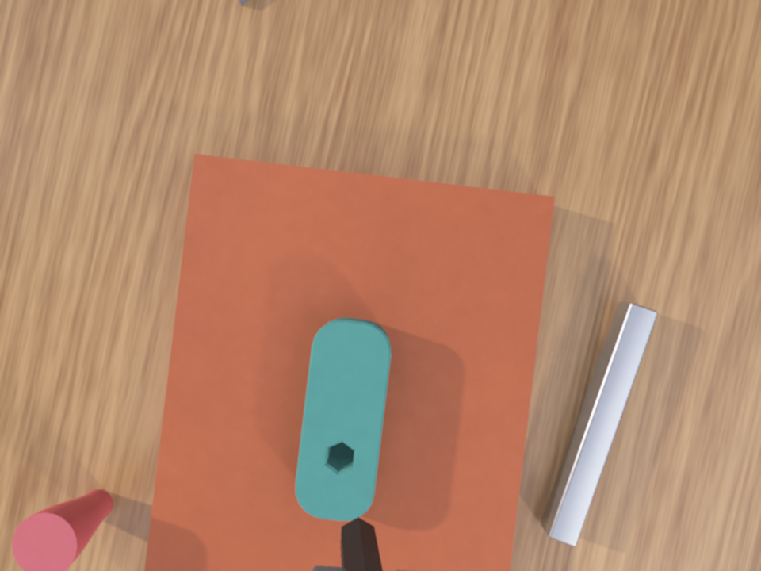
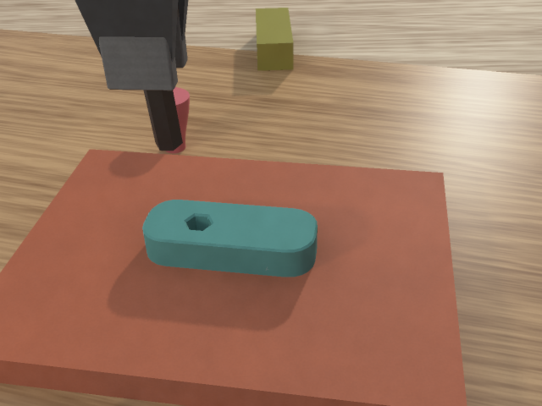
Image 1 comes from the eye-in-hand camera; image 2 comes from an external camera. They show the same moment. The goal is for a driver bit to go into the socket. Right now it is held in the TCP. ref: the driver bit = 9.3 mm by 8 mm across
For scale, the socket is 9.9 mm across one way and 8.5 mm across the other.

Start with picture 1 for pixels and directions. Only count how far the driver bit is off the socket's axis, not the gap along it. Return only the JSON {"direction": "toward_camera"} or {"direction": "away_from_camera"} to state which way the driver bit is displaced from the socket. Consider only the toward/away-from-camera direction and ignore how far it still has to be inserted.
{"direction": "away_from_camera"}

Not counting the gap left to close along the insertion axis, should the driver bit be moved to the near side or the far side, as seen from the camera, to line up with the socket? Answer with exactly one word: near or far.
near

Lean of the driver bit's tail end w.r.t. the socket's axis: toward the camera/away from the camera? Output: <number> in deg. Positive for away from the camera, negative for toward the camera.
0

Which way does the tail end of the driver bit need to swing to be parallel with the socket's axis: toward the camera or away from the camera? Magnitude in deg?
0 deg

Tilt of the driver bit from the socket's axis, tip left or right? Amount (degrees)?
left, 7 deg

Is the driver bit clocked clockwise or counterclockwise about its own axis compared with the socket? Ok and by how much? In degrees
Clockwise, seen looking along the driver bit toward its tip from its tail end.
counterclockwise, 4 deg

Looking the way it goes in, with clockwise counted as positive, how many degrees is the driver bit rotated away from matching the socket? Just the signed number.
-4

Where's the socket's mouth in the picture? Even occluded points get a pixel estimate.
(340, 457)

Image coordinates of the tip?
(357, 534)

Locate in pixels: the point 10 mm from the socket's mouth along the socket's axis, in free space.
(337, 469)

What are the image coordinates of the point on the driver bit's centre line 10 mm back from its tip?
(360, 558)

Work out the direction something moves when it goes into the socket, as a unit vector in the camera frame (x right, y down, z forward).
[0.01, 0.00, 1.00]

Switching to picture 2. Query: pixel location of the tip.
(169, 144)

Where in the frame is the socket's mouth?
(198, 221)

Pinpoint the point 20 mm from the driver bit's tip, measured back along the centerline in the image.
(158, 93)

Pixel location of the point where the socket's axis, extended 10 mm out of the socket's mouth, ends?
(196, 200)

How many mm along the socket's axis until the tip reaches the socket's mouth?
38.4 mm

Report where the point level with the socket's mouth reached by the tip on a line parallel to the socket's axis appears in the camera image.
(181, 234)

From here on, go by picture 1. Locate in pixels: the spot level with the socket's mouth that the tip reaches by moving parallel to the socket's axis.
(363, 474)
